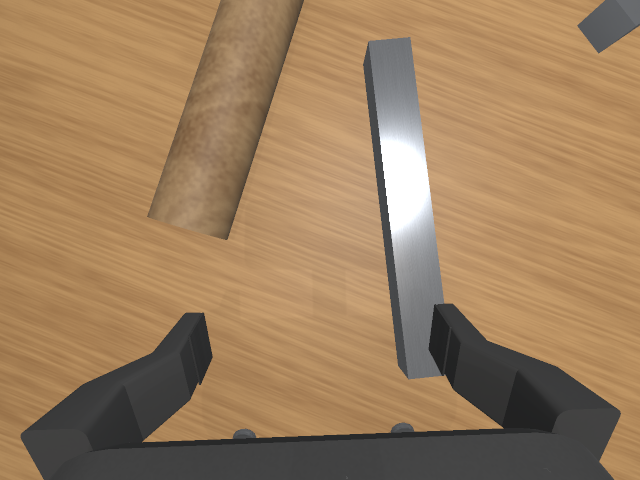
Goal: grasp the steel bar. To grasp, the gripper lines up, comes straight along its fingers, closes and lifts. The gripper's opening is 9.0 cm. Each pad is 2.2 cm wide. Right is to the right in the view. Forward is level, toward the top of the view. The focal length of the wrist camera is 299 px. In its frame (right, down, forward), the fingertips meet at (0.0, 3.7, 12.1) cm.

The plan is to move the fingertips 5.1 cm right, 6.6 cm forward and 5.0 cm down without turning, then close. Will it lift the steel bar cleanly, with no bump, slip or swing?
Yes.
